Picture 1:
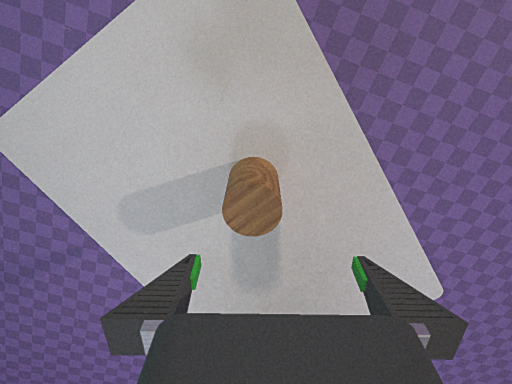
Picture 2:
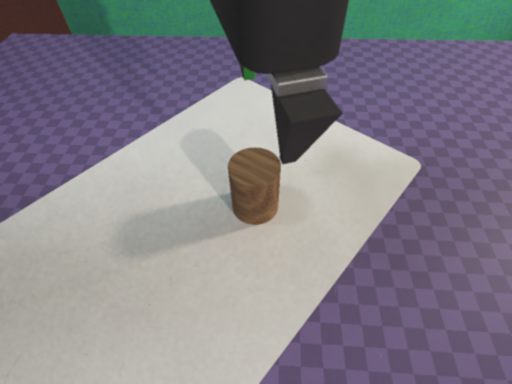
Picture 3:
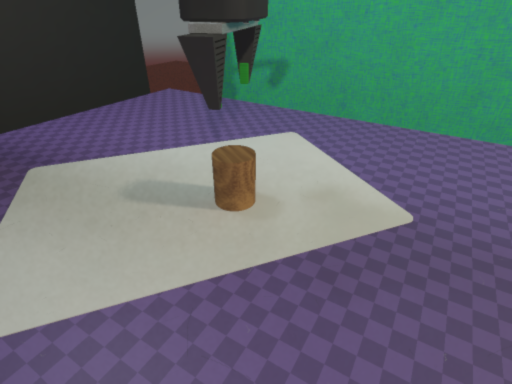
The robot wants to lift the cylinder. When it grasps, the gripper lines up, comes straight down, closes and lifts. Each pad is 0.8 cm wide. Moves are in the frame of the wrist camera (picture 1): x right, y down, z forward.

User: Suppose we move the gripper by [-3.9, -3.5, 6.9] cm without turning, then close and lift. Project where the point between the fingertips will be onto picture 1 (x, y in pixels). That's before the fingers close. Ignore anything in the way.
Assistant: [217, 193]

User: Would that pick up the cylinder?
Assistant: No.

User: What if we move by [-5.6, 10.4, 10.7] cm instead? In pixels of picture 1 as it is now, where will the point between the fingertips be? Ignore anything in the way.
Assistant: [203, 353]

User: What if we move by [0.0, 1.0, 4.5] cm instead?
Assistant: [272, 260]

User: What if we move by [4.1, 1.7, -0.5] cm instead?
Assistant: [357, 295]

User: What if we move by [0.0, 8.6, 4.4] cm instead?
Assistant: [272, 375]
